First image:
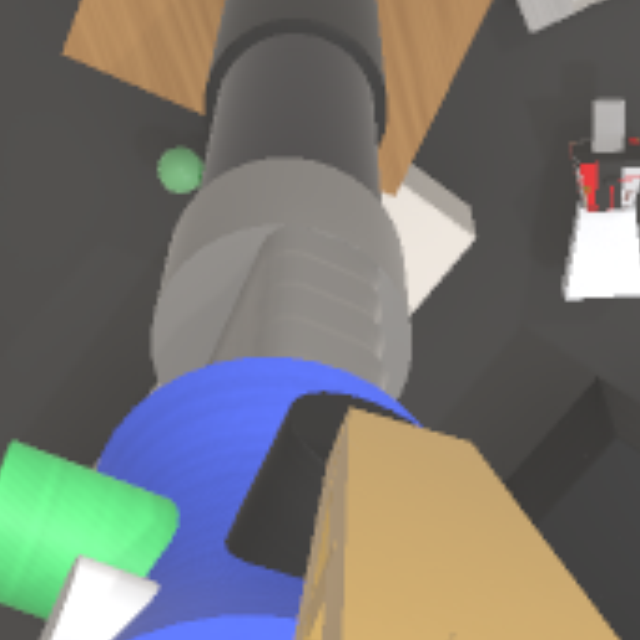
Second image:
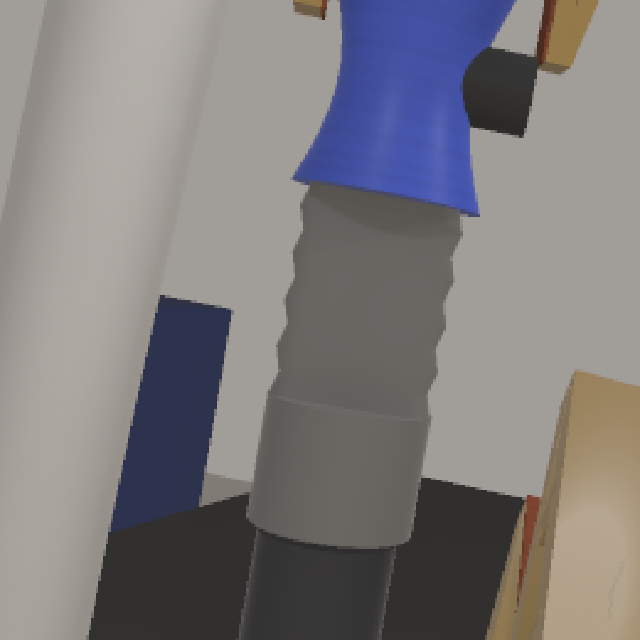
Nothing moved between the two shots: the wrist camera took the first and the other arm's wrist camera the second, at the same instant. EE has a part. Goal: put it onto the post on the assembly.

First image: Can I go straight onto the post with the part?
Yes. It's lined up and straight, so push it straight on.
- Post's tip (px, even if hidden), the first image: (286, 266)
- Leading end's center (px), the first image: (286, 270)
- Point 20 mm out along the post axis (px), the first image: (282, 337)
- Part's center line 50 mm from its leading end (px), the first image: (273, 483)
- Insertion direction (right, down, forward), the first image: [0.01, -0.52, 0.85]
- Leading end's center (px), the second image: (329, 526)
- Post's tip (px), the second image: (328, 534)
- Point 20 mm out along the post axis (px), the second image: (348, 419)
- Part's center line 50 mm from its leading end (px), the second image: (380, 236)
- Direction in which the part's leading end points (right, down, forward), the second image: [-0.18, 0.98, 0.04]
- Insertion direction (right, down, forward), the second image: [-0.18, 0.98, 0.04]
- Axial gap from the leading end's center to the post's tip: 1 mm
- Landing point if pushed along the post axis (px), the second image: (328, 534)
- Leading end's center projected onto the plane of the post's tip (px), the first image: (286, 266)
